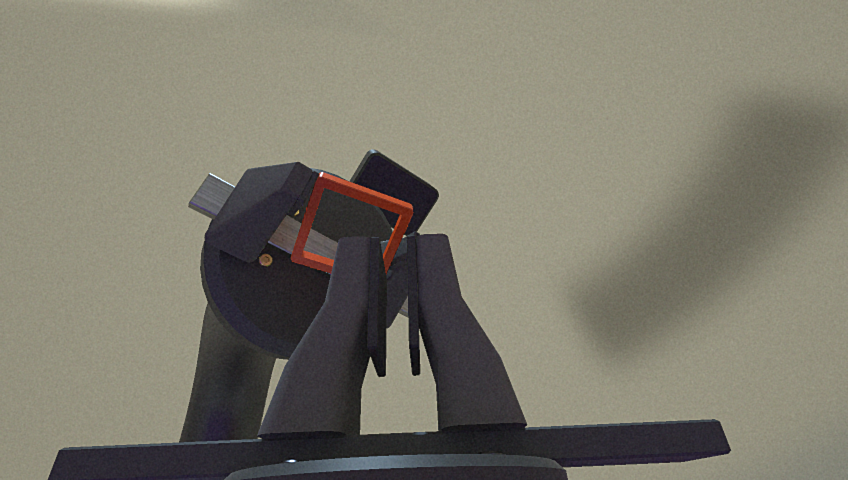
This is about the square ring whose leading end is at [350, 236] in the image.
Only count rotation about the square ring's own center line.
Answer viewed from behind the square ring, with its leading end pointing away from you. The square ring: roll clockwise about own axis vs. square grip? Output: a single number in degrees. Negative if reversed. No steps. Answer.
13
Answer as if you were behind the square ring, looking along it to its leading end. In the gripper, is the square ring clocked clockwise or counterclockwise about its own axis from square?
Clockwise
